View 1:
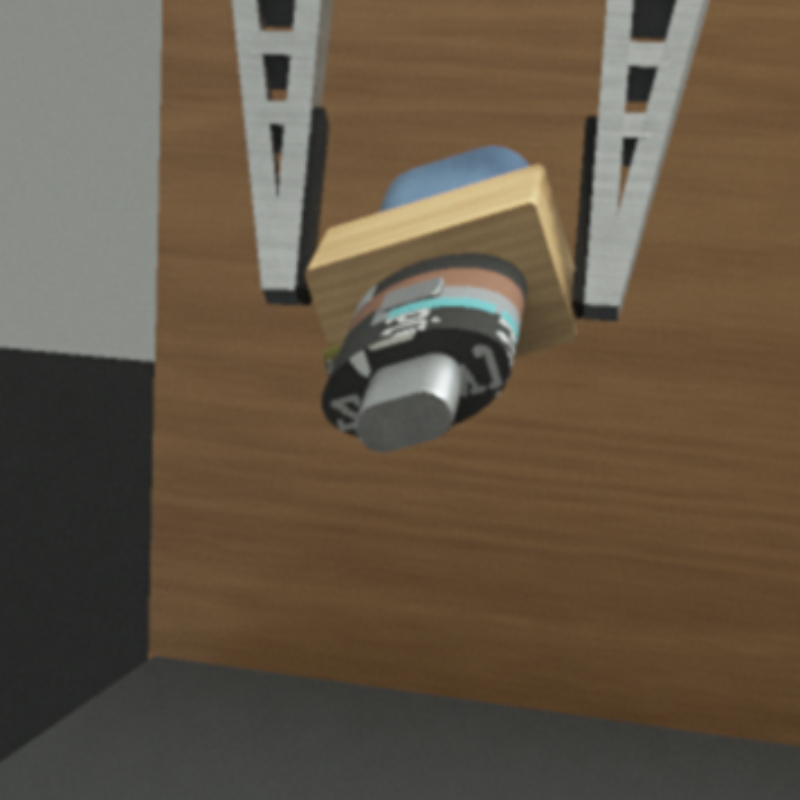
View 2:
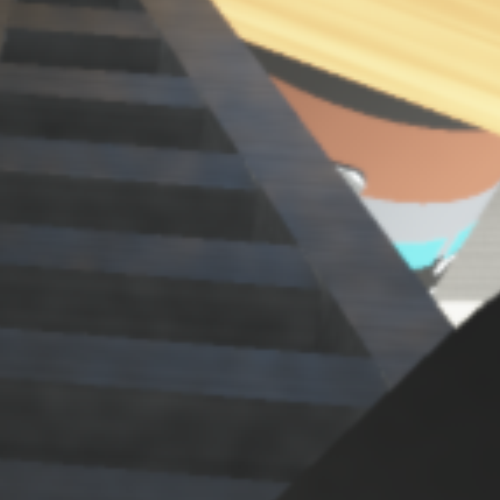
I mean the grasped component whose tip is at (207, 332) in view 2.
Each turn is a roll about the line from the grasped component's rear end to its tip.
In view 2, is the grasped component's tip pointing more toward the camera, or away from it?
away
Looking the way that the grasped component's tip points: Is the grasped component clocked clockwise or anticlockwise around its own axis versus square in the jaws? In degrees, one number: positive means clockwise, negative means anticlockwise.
20
